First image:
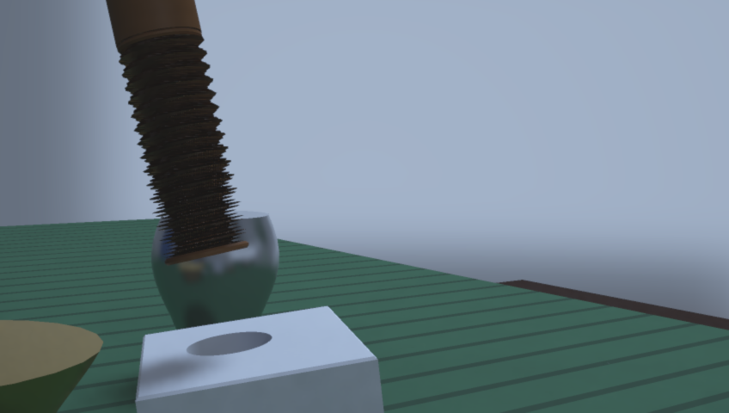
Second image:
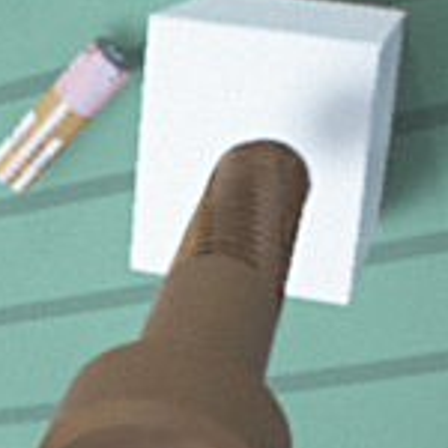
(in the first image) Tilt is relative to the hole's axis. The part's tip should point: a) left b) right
a
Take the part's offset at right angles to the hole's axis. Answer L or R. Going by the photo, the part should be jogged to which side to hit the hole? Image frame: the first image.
R
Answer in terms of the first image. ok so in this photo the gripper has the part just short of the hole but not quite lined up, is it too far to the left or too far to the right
too far to the left
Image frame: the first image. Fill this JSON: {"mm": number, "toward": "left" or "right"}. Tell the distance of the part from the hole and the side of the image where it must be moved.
{"mm": 2.2, "toward": "right"}
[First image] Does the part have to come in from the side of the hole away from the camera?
No
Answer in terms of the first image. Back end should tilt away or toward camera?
toward
